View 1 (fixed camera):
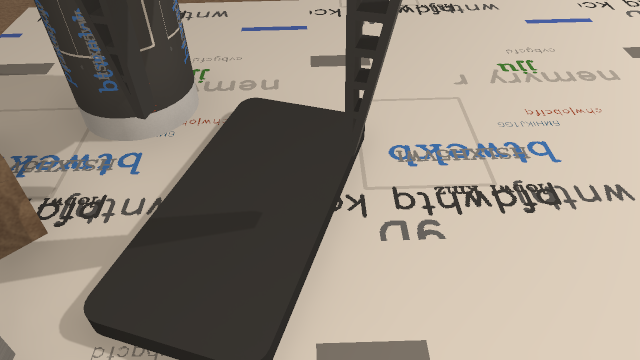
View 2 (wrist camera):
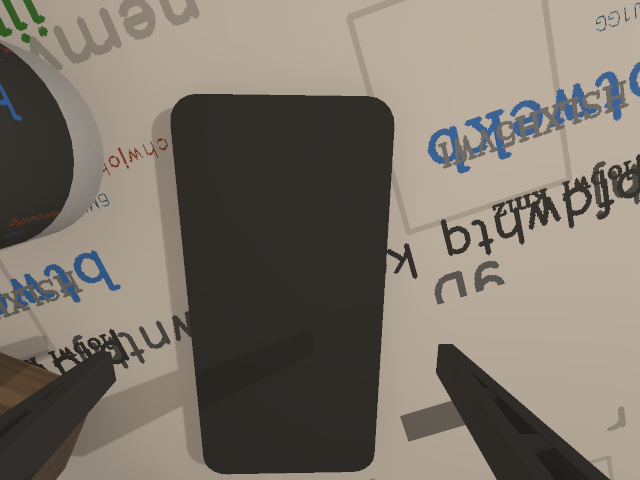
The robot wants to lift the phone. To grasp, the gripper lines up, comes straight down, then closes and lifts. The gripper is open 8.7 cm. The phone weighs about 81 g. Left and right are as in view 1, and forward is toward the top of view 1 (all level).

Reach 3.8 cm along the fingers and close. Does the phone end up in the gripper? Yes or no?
Yes
